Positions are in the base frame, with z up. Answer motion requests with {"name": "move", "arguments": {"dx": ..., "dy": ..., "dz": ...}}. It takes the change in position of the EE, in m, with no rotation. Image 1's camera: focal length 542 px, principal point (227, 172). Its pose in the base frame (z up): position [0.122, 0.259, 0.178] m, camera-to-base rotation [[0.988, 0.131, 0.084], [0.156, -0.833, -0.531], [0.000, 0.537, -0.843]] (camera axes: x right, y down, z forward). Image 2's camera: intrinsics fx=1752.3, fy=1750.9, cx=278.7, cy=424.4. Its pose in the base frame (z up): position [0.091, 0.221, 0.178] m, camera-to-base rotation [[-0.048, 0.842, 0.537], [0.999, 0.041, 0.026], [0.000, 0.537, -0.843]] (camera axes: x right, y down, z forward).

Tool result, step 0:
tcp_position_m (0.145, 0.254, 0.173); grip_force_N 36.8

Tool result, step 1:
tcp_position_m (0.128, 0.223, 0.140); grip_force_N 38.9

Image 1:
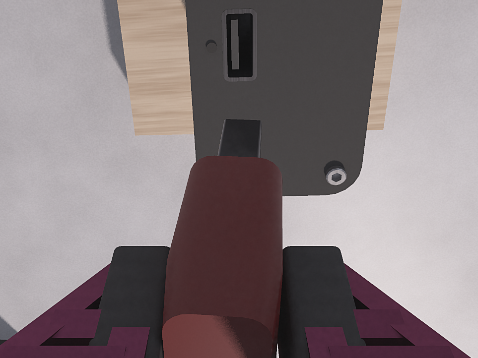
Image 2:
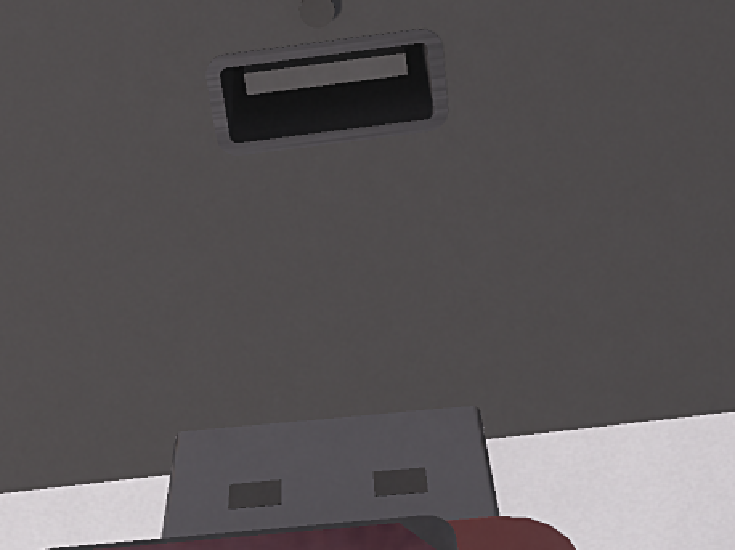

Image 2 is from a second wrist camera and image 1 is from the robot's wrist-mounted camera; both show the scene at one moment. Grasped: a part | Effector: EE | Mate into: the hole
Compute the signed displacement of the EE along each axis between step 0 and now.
(-0.017, -0.031, -0.033)

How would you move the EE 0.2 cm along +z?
{"name": "move", "arguments": {"dx": 0.000, "dy": 0.000, "dz": 0.002}}

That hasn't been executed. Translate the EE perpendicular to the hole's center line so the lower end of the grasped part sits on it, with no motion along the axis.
{"name": "move", "arguments": {"dx": 0.000, "dy": 0.001, "dz": 0.000}}
